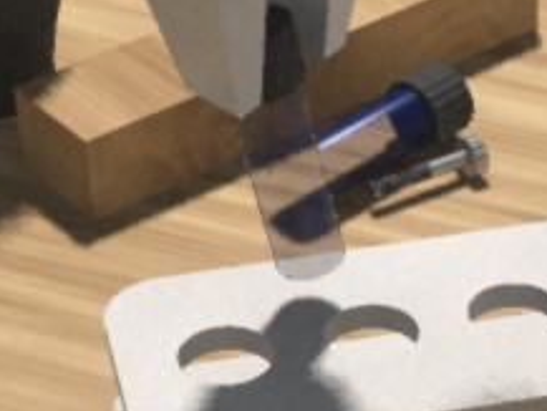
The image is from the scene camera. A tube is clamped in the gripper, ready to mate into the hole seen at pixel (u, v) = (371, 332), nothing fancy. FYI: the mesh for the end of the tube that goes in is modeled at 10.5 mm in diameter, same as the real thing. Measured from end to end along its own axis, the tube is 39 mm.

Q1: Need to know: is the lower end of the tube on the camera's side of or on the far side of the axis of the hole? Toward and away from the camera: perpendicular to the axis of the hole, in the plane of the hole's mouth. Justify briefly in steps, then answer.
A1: Tip at [311, 262], hole at [371, 332]
Gap along the axis ≈ 6.7 mm
Pushed straight in, it lands at [313, 300]
Its miss has a component of 34.5 px away from the camera
Scale that way ≈ 4.06 px/mm
Offset = 34.5 / 4.06 = 8.5 mm
So: Far side
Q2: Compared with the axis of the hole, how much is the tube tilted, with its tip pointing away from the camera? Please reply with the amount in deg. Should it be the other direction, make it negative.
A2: -4
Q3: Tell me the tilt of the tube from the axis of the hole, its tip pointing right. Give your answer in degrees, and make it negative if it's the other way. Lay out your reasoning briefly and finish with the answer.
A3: Tip at [311, 262]
20 mm back along its center line: [278, 144]
If it were straight, that would be at [306, 146]
The difference has a component of 28.2 px left
At about 7.1 px/mm, that's 28.2 / 7.1 = 4.0 mm
Its tail end leans asin(4.0 / 20) = 12° that way, so its tip points right
So: 12
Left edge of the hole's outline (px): [323, 334]
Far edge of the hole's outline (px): [370, 304]
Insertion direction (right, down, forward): [0.01, 0.76, 0.65]
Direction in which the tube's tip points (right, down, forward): [0.21, 0.78, 0.59]
